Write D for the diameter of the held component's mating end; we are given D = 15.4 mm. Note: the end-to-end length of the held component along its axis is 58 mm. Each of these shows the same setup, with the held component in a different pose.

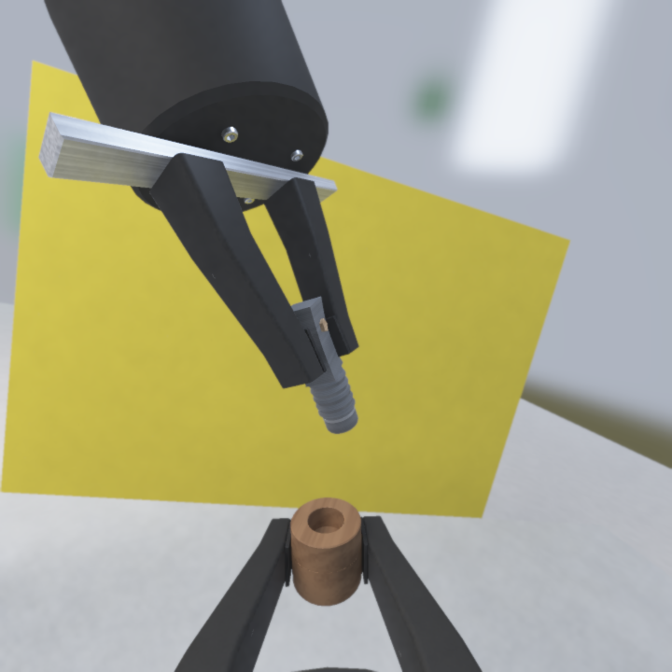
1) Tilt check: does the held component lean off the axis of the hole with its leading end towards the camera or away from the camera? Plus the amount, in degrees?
12.4 deg away

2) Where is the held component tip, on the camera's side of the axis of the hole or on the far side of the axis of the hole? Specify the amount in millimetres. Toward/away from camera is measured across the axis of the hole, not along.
13.4 mm to the far side

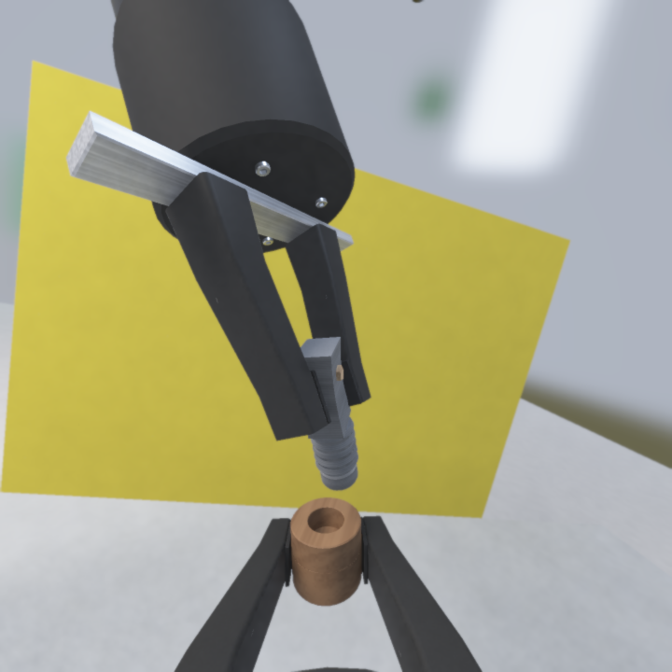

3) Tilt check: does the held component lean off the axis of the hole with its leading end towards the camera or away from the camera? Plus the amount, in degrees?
14.3 deg away

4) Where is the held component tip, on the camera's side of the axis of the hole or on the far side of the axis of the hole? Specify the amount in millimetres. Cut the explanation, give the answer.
1.7 mm to the camera's side
